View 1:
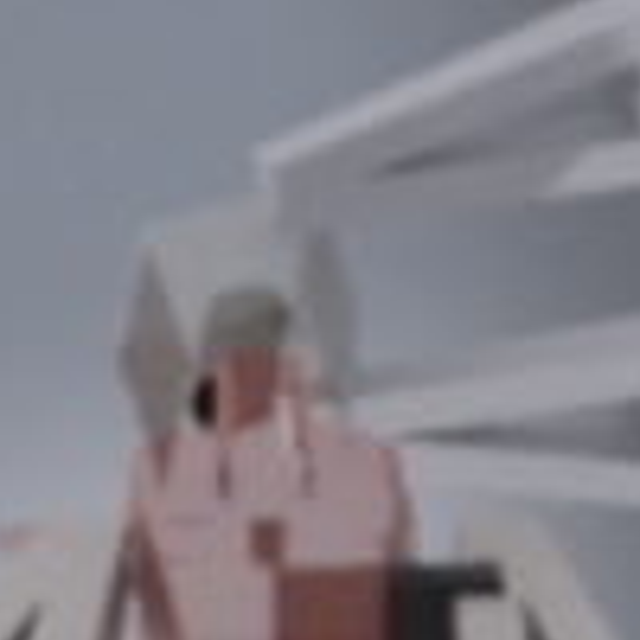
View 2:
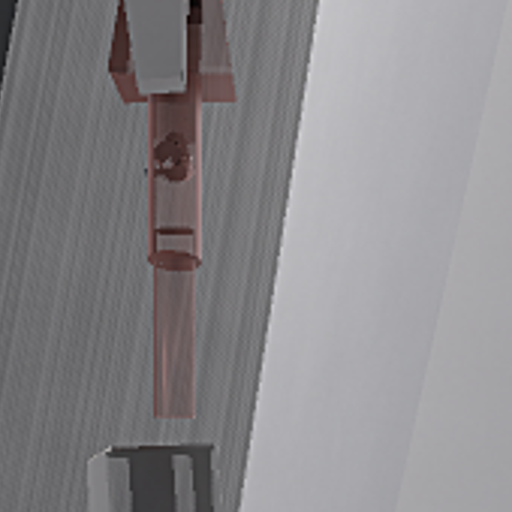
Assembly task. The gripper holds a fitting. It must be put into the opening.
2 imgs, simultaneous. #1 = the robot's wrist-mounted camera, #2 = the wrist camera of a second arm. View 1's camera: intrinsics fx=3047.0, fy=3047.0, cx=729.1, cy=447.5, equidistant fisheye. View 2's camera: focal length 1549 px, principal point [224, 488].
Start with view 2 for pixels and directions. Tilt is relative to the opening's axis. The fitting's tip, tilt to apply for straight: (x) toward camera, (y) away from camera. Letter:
x

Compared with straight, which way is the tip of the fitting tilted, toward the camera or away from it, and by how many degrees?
Away from the camera, 4°

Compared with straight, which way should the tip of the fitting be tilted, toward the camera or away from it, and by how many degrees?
Toward the camera, 4°

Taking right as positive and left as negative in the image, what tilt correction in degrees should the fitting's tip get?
3°

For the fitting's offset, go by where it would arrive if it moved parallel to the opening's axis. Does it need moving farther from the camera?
Yes.

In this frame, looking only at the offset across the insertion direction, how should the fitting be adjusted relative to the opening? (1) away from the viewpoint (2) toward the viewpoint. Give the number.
1

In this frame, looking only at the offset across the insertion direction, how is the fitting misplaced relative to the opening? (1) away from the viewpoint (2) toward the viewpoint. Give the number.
2

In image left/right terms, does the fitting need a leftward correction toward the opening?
Yes

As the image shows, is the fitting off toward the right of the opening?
Yes

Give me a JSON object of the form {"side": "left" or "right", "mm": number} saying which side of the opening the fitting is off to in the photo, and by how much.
{"side": "right", "mm": 2.6}
